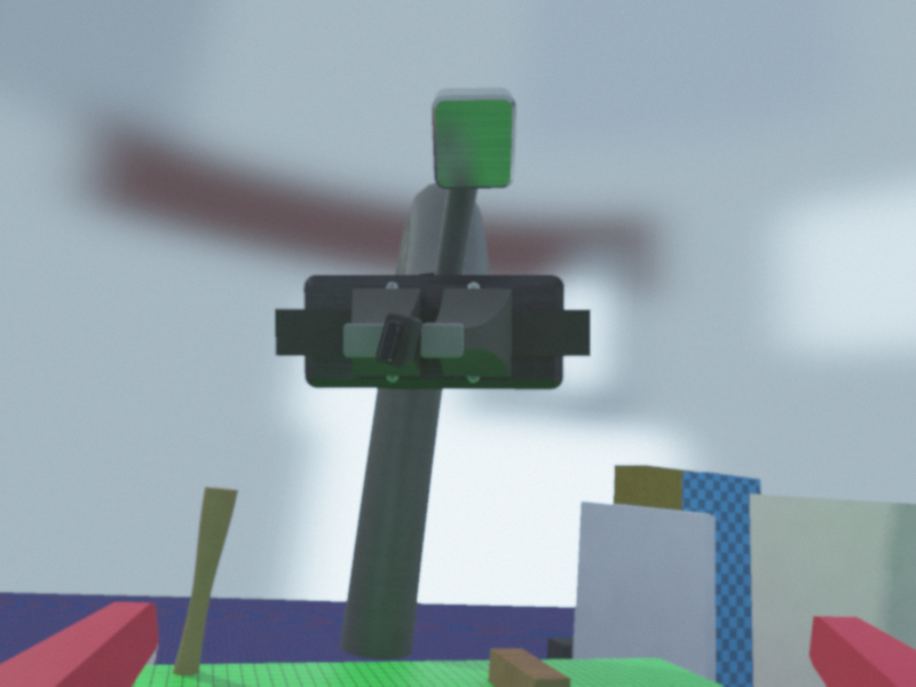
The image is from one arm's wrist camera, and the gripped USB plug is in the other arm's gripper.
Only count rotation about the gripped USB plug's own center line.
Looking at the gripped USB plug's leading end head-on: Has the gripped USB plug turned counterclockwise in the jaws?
no
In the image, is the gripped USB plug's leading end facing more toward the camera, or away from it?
toward
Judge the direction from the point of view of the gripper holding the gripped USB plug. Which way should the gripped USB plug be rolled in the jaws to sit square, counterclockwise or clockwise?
clockwise
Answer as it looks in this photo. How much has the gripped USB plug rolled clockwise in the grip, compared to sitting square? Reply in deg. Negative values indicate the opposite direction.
15
